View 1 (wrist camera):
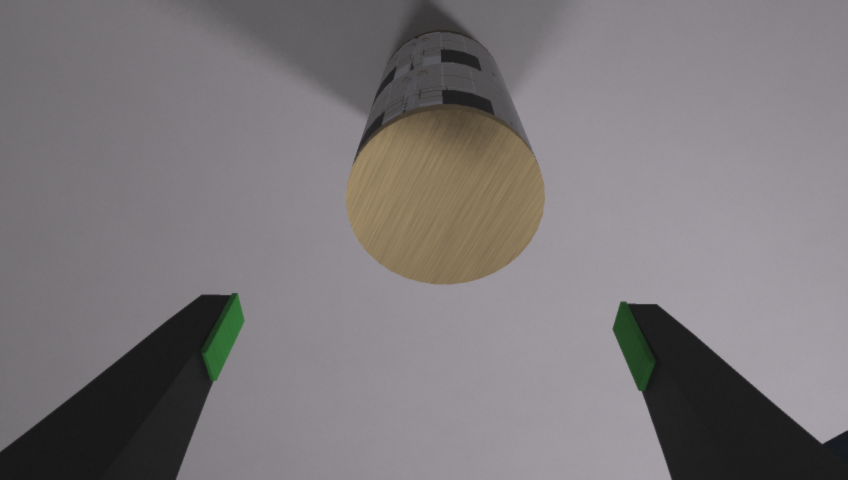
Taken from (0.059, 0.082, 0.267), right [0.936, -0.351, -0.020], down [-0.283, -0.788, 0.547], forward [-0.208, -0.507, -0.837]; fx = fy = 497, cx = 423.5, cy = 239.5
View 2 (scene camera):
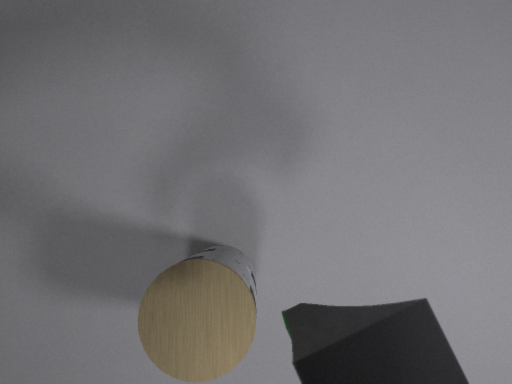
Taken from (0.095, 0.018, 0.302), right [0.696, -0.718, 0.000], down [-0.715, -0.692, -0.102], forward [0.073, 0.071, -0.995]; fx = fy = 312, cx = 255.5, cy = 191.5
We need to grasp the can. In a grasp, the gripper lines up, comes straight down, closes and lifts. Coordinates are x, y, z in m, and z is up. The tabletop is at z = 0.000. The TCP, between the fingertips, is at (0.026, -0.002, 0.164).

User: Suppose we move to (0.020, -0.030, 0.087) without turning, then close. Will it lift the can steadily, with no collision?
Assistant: No.

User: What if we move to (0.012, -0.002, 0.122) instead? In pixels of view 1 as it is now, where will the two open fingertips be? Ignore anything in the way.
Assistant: (244, 239) and (536, 244)
